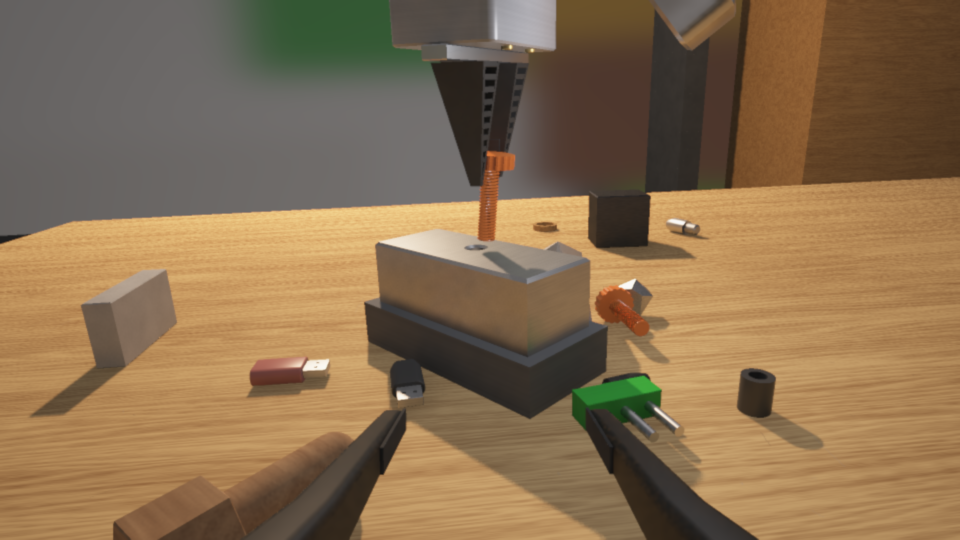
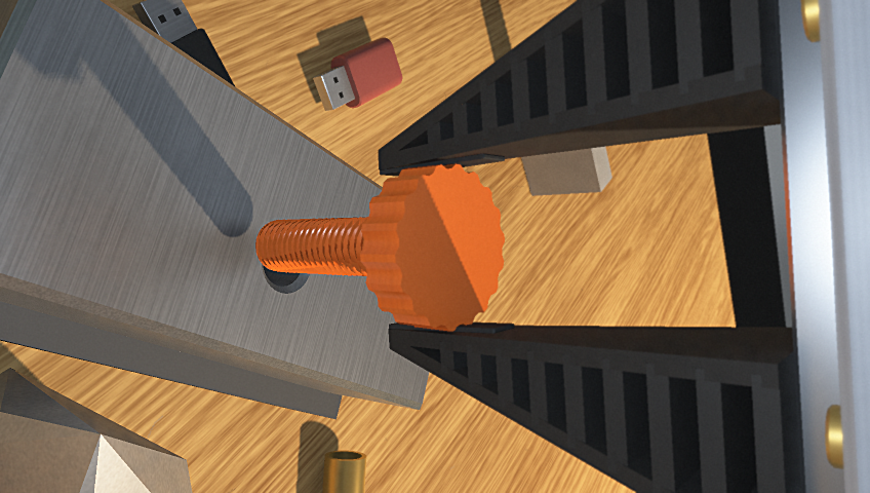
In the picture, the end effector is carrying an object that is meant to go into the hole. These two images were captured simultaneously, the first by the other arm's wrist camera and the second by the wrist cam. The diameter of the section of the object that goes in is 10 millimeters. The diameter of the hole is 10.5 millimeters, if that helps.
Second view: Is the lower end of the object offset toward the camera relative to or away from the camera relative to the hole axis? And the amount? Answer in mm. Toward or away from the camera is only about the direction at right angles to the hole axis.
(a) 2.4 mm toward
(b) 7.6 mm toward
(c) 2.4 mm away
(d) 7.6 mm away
b
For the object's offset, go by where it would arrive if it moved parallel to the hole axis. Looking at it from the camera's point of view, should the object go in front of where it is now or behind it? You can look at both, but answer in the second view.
behind
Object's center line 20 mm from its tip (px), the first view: (488, 202)
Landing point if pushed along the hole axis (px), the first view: (486, 249)
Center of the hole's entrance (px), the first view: (476, 247)
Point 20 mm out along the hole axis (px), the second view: (358, 262)
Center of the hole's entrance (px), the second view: (287, 261)
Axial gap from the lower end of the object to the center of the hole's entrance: 5.8 mm
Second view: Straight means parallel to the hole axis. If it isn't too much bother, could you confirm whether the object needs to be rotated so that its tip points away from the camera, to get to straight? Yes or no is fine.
No
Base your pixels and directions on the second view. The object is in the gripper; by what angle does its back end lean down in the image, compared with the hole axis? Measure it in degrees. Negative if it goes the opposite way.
1
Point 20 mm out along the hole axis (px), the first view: (474, 211)
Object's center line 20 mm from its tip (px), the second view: (343, 246)
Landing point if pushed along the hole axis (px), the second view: (257, 245)
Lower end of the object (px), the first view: (486, 239)
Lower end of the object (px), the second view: (276, 245)
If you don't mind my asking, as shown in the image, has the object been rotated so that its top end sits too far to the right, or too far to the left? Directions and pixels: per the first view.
Its top end sits 5° too far to the right.
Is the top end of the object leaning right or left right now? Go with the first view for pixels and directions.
Right
